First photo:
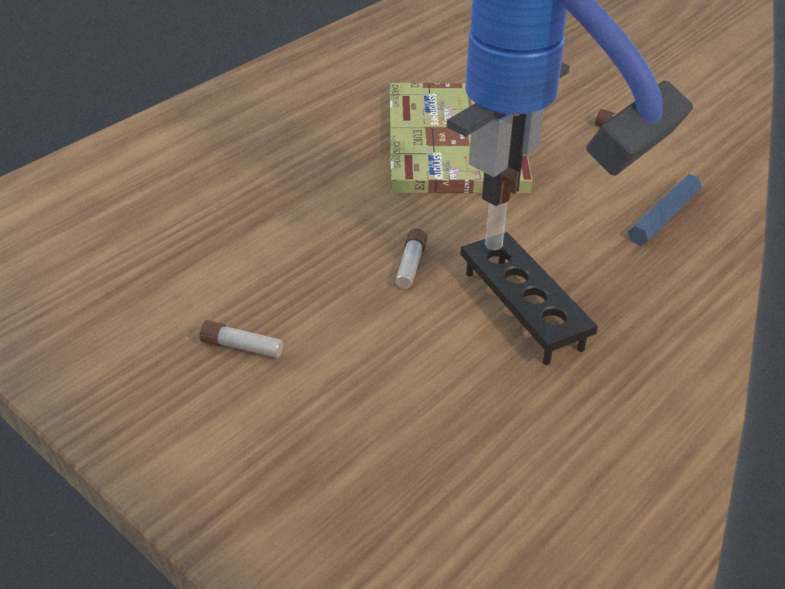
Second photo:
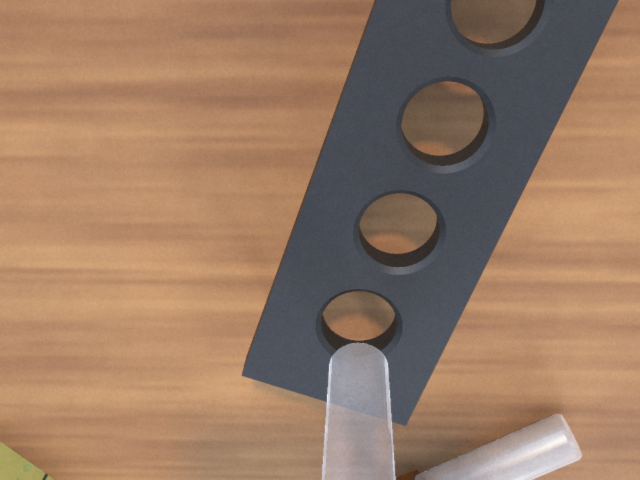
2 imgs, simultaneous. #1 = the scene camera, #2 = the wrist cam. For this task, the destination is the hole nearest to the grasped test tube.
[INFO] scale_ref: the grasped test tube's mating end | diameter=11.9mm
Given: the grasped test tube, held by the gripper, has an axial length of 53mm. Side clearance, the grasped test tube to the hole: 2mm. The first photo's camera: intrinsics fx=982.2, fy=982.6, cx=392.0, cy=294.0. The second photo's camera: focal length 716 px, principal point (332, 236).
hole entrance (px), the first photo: (498, 255)
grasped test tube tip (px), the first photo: (493, 245)
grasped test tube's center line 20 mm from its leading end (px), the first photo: (496, 222)
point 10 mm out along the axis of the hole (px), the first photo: (500, 244)
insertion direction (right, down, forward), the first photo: [-0.01, 0.75, 0.67]
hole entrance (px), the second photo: (358, 327)
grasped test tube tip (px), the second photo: (358, 365)
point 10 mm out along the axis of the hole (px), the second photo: (358, 354)
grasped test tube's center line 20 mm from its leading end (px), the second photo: (358, 430)
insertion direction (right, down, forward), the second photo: [0.03, -0.42, 0.91]
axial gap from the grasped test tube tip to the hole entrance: 0.62 cm
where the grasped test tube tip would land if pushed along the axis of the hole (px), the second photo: (358, 348)
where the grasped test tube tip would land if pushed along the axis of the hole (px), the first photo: (493, 252)

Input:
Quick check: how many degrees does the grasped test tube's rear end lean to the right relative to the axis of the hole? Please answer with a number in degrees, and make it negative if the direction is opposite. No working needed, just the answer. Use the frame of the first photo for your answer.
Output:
0

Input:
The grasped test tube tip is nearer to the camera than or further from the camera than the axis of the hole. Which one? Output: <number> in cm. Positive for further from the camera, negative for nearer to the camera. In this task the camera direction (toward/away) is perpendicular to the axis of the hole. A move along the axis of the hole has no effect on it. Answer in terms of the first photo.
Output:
0.29

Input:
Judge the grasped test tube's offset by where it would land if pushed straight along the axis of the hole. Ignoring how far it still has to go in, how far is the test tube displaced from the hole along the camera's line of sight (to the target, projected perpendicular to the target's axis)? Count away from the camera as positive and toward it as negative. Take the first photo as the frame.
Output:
+2.9 mm

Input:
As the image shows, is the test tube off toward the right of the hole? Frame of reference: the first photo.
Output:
No

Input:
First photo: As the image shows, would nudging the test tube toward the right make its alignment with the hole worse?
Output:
No

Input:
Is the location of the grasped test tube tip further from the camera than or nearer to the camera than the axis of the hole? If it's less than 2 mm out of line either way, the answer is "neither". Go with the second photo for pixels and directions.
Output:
further
